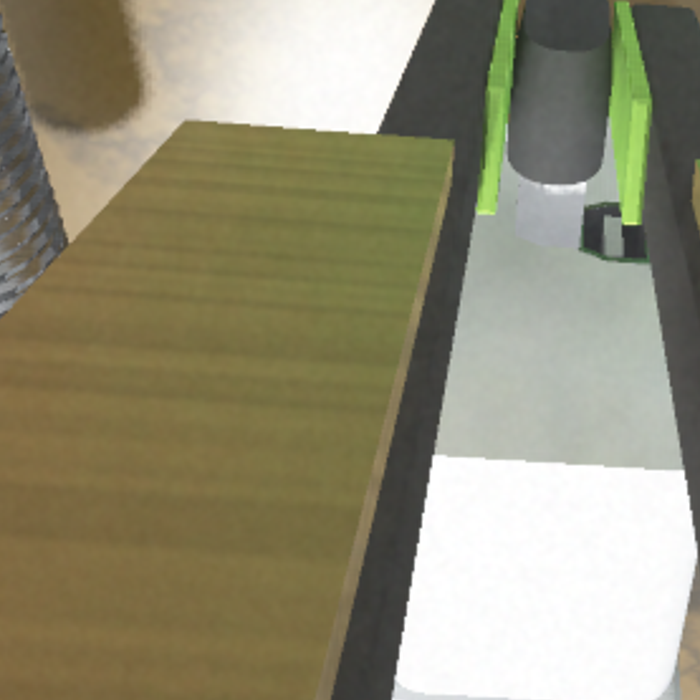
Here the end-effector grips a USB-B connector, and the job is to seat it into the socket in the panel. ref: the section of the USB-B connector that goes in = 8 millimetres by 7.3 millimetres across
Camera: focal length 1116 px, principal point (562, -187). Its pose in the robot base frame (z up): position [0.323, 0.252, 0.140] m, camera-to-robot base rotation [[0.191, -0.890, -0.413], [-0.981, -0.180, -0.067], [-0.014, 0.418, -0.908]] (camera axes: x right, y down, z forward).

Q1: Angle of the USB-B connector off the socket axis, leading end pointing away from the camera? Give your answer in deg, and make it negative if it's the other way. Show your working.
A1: Leading end at (547, 220)
20 mm back along its center line: (560, 84)
If it were straight, that would be at (560, 80)
The difference has a component of 4.3 px nearer to the camera
At about 5.93 px/mm, that's 4.3 / 5.93 = 0.7 mm
Its rear end leans asin(0.7 / 20) = 2° that way, so its leading end points further from the camera
Final answer: 2
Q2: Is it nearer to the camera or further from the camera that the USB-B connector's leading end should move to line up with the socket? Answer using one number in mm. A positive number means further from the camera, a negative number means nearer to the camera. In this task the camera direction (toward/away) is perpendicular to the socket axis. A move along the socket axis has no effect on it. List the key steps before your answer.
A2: Leading end at (547, 220), socket at (614, 231)
Gap along the axis ≈ 7.4 mm
Pushed straight in, it lands at (543, 267)
Its miss has a component of 44.8 px nearer to the camera
Scale that way ≈ 6.37 px/mm
Offset = 44.8 / 6.37 = 7.0 mm
Final answer: 7.0
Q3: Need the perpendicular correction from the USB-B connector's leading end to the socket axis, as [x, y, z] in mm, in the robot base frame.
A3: [1.0, -8.5, -6.4]
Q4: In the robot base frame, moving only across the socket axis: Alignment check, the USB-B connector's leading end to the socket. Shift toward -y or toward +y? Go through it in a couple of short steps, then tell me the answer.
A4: Move to the right ≈ 8.0 mm, along [0.12, -0.99, 0.08]
Move further from the camera ≈ 7.0 mm, along [0.01, -0.08, -1.00]
y: 8.0 × -0.99 + 7.0 × -0.08 = -8.5 mm
Final answer: -y
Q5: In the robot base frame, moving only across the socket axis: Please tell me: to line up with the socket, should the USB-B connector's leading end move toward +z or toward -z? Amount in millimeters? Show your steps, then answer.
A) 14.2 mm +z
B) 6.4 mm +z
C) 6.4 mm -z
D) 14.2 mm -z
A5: Move to the right ≈ 8.0 mm, along [0.12, -0.99, 0.08]
Move further from the camera ≈ 7.0 mm, along [0.01, -0.08, -1.00]
z: 8.0 × 0.08 + 7.0 × -1.0 = -6.4 mm
Final answer: C
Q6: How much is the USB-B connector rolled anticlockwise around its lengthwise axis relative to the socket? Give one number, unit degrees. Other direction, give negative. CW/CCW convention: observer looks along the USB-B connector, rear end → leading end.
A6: -1
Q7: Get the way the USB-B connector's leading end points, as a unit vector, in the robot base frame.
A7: [-0.99, -0.12, -0.04]
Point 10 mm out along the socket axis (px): (621, 168)
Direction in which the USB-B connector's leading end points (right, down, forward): [-0.07, 0.89, 0.45]
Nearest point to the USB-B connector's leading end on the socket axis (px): (619, 185)
